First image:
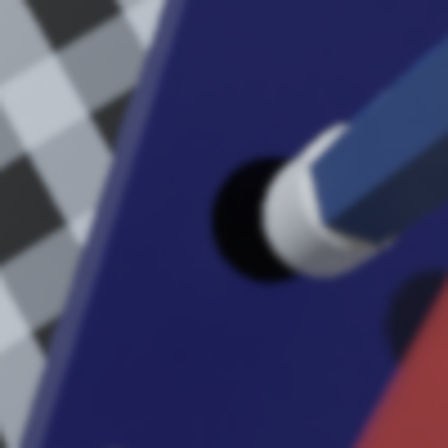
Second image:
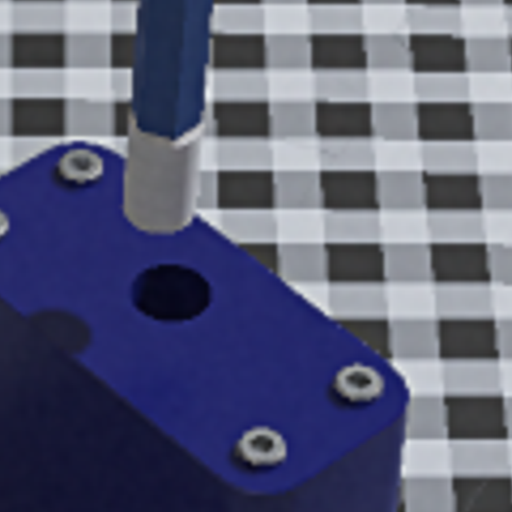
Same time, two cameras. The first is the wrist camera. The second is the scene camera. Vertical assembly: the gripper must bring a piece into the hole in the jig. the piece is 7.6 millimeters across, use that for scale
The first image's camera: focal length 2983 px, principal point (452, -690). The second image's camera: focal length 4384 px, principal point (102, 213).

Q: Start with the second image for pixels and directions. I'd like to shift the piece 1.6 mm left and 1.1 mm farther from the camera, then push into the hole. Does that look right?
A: No. That move goes the wrong way. Tilt the piece's rear end 4° farther from the camera, pivoting on its leading end. Shift the piece 1.6 mm right and 1.1 mm farther from the camera. Then slide it straight in.
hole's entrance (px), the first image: (271, 219)
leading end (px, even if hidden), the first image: (320, 217)
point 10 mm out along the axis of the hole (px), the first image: (289, 206)
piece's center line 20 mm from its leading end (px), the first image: (381, 171)
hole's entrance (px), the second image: (170, 293)
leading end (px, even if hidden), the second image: (158, 212)
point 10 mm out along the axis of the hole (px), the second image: (174, 224)
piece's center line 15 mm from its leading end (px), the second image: (166, 112)
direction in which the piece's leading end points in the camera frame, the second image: [-0.04, 0.67, 0.74]
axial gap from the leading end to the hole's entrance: 12.7 mm
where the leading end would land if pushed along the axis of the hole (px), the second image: (154, 299)
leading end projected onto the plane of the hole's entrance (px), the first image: (296, 233)

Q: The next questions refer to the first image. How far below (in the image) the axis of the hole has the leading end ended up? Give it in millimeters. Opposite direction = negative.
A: 0.9

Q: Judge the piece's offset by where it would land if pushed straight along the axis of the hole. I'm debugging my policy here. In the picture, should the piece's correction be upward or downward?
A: Upward

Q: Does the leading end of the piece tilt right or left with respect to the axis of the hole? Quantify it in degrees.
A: 3° left

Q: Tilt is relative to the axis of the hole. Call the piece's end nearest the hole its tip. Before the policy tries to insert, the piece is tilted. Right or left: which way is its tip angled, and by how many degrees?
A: Left, 3 degrees
